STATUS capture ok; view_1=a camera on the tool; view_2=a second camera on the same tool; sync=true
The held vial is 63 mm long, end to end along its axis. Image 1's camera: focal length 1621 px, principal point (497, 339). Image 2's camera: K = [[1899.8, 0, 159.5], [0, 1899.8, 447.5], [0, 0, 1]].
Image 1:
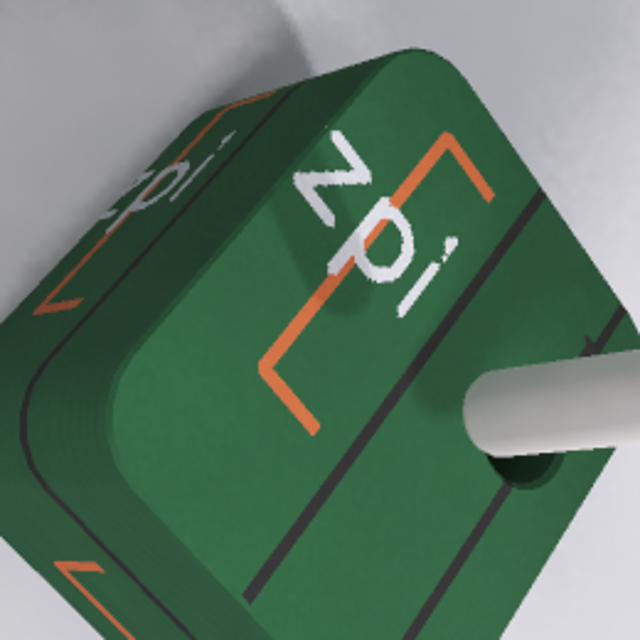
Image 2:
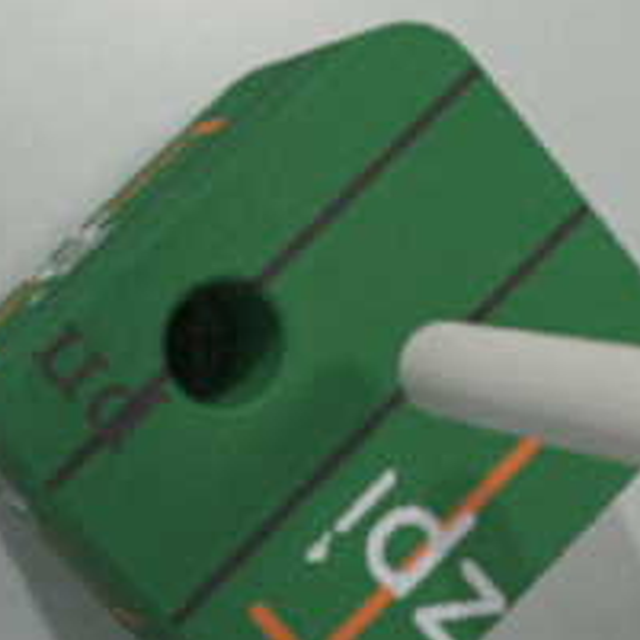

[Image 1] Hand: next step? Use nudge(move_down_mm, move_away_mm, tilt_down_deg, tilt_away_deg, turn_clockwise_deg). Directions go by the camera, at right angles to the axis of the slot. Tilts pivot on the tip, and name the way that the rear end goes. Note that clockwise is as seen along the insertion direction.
nudge(1.5, 15.8, 2, -2, 0)
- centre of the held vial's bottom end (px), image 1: (490, 414)
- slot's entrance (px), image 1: (525, 427)
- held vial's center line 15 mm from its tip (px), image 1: (612, 400)
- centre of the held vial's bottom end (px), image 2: (438, 368)
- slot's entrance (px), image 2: (227, 345)
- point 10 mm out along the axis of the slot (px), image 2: (265, 348)
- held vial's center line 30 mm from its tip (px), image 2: (601, 399)
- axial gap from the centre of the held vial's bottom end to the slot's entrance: 11.4 mm
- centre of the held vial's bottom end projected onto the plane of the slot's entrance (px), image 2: (385, 363)
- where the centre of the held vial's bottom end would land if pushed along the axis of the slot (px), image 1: (412, 419)
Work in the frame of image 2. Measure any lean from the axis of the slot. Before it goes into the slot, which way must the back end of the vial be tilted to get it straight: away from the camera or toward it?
The back end must be tilted 2° away from the camera.
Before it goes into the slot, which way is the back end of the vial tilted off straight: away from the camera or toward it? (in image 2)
The back end is tilted 2° toward the camera.
